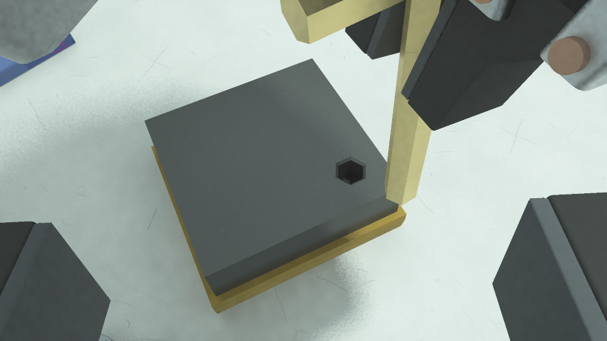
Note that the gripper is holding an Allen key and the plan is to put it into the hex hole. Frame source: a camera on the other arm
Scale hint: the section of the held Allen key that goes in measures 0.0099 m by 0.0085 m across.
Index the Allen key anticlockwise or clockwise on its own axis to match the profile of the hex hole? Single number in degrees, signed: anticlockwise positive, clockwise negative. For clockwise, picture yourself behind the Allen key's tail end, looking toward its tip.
-4

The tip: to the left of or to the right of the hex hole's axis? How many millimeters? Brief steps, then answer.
Tip at (399, 191), hex hole at (350, 170)
Gap along the axis ≈ 21.8 mm
Pushed straight in, it lands at (391, 225)
Its miss has a component of 48.2 px to the right
Scale that way ≈ 2.92 px/mm
Offset = 48.2 / 2.92 = 16.5 mm
Answer: Right, 16.5 mm

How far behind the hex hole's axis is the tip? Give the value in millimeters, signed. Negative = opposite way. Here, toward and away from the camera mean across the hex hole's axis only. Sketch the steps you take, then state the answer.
Tip at (399, 191), hex hole at (350, 170)
Gap along the axis ≈ 21.8 mm
Pushed straight in, it lands at (391, 225)
Its miss has a component of 47.5 px toward the viewer
Scale that way ≈ 2.49 px/mm
Offset = 47.5 / 2.49 = 19.1 mm
Answer: -19.1

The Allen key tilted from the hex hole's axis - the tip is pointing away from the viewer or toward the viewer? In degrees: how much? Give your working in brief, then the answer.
Tip at (399, 191)
50 mm back along its center line: (421, 70)
If it were straight, that would be at (431, 67)
The difference has a component of 3.7 px toward the viewer
At about 3.46 px/mm, that's 3.7 / 3.46 = 1.1 mm
Its tail end leans asin(1.1 / 50) = 1° that way, so its tip points away from the viewer
Answer: Away, 1 deg

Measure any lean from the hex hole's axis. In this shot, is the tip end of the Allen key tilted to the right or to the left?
It's tilted to the right.

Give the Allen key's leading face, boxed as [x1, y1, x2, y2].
[386, 180, 413, 203]

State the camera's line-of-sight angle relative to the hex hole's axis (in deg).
33 deg

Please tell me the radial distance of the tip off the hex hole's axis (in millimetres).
25.2 mm
